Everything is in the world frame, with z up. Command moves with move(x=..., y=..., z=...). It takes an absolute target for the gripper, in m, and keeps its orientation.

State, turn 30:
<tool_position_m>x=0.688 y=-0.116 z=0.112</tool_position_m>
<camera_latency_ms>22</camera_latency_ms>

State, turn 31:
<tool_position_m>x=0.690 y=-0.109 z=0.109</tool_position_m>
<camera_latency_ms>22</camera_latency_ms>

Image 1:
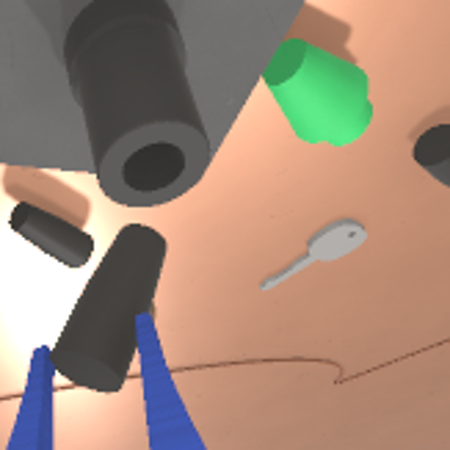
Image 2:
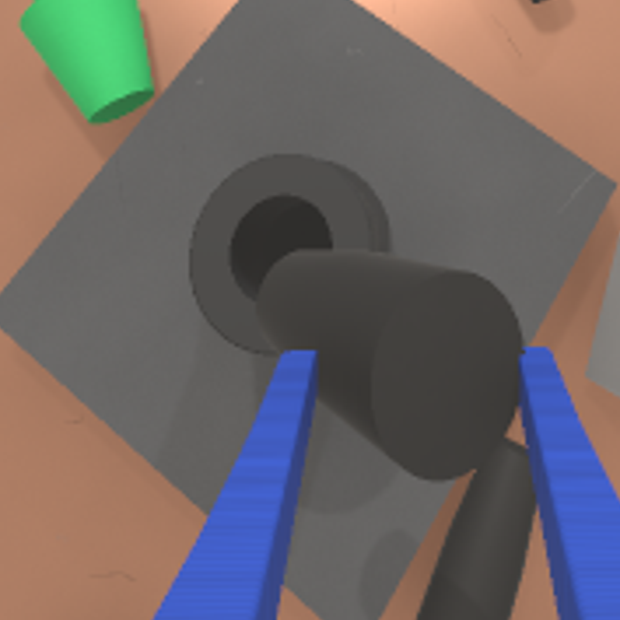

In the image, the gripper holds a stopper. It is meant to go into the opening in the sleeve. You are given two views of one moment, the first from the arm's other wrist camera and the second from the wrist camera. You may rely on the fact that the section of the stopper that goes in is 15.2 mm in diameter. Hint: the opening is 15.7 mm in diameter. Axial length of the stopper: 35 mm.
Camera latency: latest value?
22 ms
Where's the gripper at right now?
x=0.690 y=-0.109 z=0.109
